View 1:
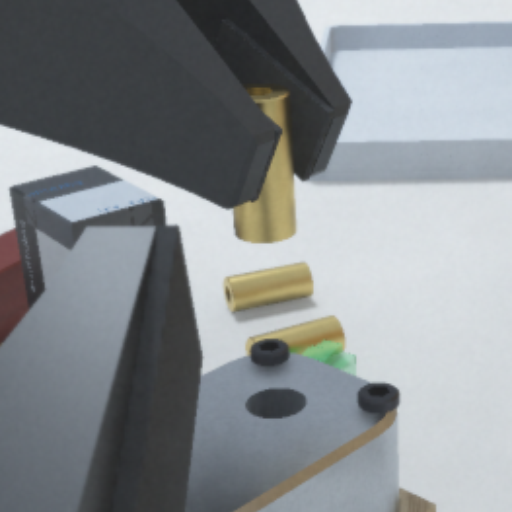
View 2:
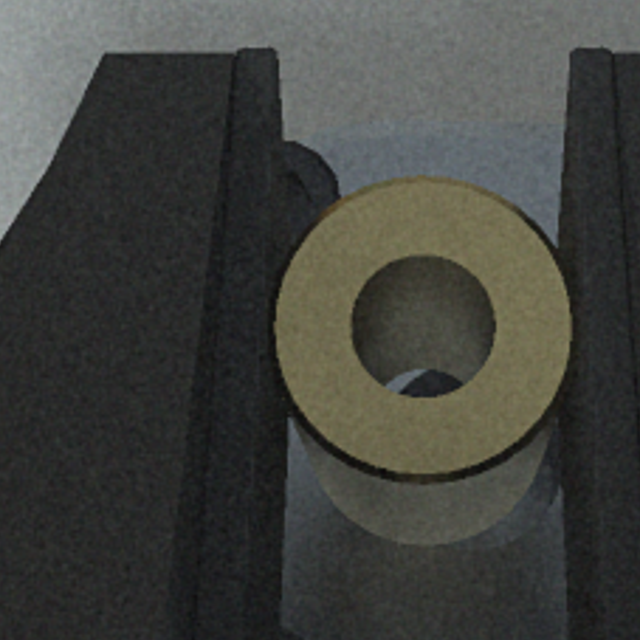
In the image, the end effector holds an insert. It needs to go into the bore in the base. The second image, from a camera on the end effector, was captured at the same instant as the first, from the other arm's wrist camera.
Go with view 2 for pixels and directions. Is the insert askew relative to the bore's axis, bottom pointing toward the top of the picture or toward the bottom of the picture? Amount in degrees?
1° down
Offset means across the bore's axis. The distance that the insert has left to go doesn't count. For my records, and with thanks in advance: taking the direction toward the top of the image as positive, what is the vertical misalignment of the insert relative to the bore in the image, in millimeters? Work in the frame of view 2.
-2.1 mm
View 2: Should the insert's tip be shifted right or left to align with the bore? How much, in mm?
2.4 mm right
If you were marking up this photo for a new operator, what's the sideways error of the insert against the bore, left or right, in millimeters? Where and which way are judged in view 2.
Left, 2.4 mm
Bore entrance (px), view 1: (276, 403)
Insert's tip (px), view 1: (265, 231)
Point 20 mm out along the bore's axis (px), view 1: (268, 291)
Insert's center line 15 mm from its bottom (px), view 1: (260, 138)
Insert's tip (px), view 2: (425, 424)
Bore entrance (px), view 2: (470, 454)
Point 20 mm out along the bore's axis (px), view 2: (479, 402)
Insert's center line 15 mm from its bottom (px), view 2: (424, 363)
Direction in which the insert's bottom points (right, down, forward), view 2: [0.00, 0.23, 0.97]
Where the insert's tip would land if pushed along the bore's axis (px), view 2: (425, 493)
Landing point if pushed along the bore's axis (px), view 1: (277, 393)
